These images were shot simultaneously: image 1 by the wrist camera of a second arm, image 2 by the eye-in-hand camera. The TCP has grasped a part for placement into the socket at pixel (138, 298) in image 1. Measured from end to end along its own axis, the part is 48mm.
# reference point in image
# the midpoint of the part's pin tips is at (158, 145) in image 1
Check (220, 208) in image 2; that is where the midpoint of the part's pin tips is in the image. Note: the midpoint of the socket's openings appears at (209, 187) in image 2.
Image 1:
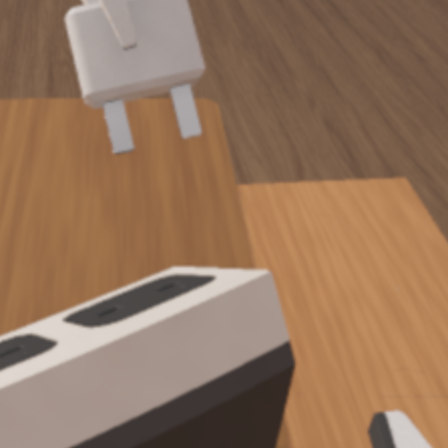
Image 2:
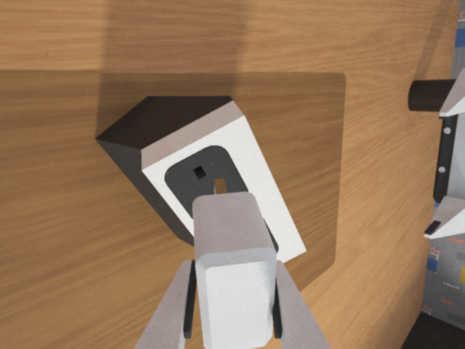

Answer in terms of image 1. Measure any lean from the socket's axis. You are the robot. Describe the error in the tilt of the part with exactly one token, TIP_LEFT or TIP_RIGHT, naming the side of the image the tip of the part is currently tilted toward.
TIP_LEFT
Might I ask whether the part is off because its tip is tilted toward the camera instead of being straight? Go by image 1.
Yes
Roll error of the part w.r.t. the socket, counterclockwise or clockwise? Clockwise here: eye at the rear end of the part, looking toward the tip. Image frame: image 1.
clockwise
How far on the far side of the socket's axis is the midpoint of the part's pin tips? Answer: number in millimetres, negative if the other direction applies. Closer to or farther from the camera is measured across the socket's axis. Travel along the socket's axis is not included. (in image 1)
4.0
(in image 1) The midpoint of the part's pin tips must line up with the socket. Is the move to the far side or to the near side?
near side
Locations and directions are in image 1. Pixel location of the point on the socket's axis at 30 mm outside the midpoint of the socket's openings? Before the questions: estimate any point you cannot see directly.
(110, 208)
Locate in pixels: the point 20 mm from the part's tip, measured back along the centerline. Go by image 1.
(143, 84)
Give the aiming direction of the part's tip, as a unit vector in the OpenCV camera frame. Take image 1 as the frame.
[0.23, 0.97, -0.02]
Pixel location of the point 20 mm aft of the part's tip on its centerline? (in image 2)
(226, 242)
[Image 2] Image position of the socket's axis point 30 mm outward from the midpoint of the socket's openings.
(220, 222)
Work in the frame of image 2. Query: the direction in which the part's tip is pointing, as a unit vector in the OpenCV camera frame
[-0.14, -0.47, 0.87]
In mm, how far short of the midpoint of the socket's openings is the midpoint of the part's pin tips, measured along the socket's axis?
44.6 mm
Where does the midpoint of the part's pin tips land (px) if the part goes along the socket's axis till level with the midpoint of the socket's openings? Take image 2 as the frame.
(201, 155)
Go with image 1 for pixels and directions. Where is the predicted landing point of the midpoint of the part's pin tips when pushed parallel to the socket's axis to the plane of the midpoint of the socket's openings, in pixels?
(198, 277)
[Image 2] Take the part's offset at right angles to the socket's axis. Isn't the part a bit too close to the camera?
Yes
